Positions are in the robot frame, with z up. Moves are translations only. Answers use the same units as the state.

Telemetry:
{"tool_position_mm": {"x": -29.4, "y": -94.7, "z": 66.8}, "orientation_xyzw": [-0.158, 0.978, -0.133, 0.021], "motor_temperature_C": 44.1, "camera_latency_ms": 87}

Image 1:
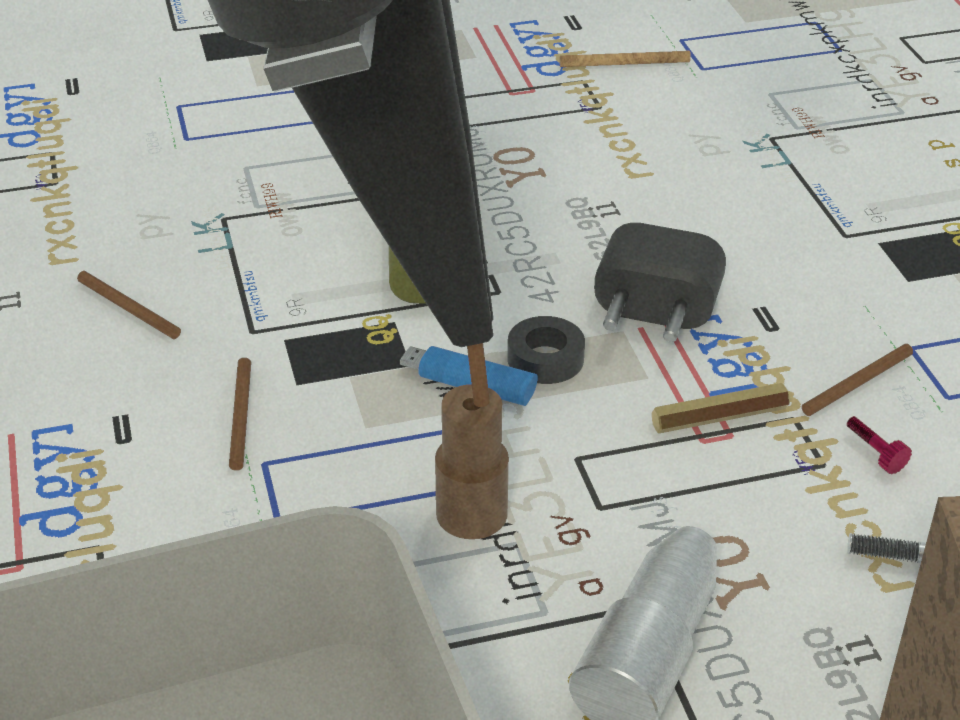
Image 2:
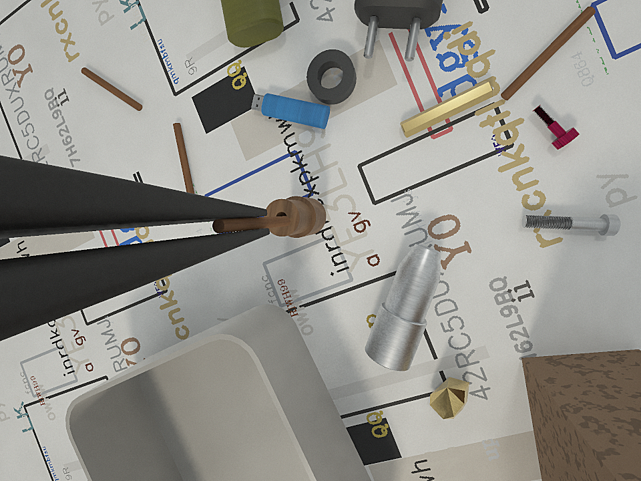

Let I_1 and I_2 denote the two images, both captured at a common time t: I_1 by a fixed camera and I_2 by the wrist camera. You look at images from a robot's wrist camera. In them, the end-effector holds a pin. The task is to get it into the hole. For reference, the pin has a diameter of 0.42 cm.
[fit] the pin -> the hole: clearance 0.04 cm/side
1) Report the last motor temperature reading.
44.1 C
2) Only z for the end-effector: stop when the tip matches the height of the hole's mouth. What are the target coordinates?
{"x": -29.4, "y": -94.7, "z": 64.4}
